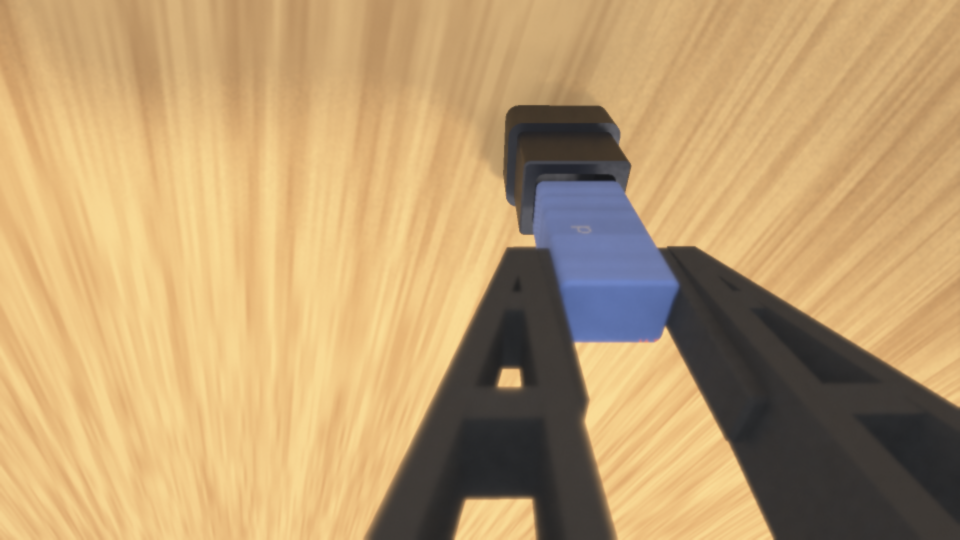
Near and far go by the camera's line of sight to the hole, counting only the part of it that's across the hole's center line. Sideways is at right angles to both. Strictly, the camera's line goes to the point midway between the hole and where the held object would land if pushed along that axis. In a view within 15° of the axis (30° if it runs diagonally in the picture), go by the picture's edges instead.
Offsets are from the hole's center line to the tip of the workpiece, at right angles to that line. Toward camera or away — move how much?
3 mm away from the camera.
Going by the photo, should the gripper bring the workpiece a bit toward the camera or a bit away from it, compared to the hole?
A bit away from the camera, 3 mm.
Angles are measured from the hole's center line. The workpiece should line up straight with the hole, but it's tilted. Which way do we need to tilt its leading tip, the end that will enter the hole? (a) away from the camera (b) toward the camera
b
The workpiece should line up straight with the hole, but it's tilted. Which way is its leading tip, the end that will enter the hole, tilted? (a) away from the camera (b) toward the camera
a
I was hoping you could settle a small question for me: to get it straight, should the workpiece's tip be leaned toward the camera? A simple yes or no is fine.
Yes
